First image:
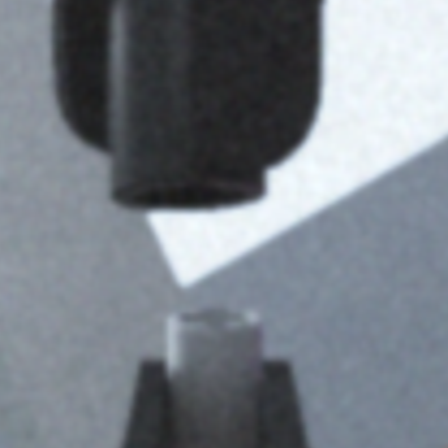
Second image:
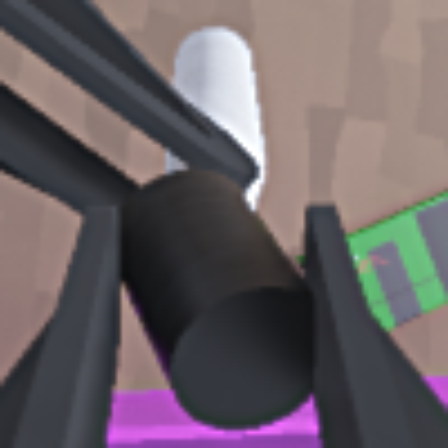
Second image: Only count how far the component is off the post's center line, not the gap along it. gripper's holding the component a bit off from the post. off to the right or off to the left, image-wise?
to the left
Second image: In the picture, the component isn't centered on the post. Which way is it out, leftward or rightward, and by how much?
Leftward, 4 mm
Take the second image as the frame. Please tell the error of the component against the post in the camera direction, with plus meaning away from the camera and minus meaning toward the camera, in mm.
-6 mm
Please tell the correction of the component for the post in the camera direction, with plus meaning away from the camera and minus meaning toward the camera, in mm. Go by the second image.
+6 mm
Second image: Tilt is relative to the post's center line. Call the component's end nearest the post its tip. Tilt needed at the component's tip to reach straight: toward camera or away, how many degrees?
Away, 10°
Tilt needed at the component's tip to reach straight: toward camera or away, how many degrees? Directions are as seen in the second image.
Away, 10°
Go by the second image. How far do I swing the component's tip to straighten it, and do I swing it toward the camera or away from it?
10°, away from the camera
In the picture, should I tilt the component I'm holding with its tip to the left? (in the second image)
No
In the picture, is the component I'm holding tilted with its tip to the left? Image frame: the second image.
Yes
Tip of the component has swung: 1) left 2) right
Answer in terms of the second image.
1
